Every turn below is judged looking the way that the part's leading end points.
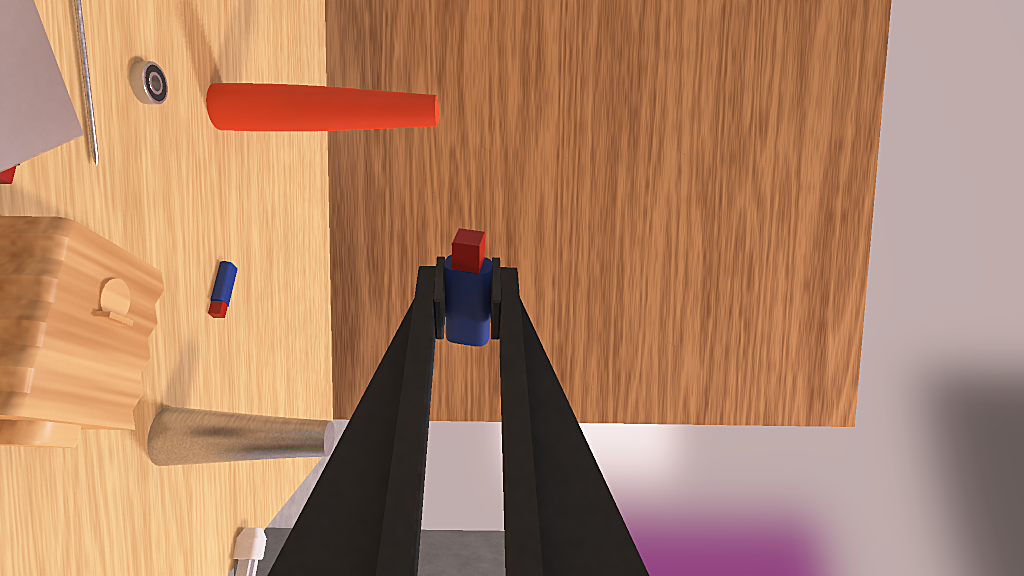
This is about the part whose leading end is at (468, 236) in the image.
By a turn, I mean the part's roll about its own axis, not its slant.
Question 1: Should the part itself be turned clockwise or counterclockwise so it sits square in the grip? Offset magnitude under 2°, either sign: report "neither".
clockwise
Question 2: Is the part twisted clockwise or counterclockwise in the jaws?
counterclockwise
